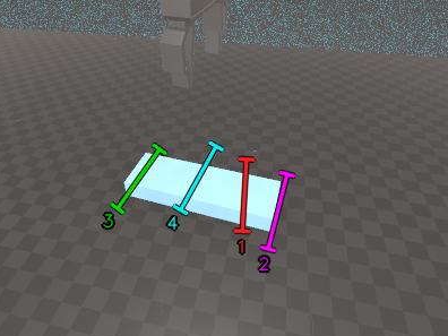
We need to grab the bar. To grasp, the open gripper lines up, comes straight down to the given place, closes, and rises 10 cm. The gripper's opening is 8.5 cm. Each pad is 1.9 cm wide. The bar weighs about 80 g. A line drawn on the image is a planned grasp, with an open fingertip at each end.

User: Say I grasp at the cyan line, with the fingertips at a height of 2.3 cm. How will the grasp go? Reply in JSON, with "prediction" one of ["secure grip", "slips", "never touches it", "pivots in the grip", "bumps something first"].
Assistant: {"prediction": "never touches it"}
